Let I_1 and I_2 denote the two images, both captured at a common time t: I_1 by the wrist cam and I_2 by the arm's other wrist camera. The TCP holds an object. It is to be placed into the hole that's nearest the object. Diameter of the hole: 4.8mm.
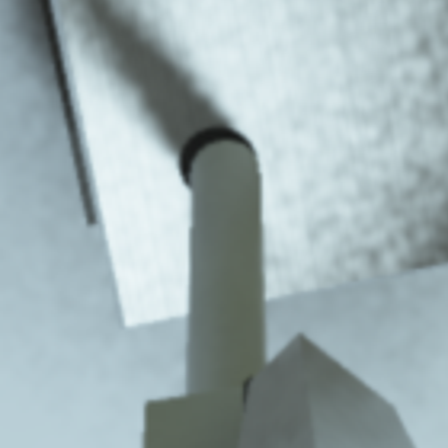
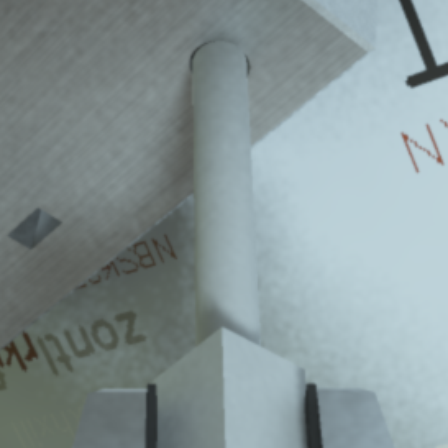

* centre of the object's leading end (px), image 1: (226, 173)
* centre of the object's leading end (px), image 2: (219, 62)
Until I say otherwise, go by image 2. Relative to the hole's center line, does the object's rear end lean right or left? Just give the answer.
right
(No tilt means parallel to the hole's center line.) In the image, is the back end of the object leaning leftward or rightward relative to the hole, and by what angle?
Rightward, 6.4°
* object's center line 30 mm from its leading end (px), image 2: (228, 368)
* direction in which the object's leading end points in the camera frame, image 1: [0.00, -0.35, 0.94]
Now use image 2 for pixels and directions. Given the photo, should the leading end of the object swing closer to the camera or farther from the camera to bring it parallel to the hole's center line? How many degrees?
closer, 0.9°
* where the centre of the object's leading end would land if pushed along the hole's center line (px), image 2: (220, 59)
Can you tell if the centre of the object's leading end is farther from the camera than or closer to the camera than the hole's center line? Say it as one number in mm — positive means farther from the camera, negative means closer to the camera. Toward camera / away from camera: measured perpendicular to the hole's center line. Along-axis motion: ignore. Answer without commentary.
-1
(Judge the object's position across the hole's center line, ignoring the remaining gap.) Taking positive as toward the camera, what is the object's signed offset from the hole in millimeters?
+1 mm
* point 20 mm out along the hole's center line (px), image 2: (192, 253)
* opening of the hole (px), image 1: (218, 164)
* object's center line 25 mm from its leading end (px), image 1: (226, 391)
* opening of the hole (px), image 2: (219, 65)
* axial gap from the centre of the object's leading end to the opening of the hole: 0 mm
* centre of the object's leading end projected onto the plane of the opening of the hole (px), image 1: (225, 170)
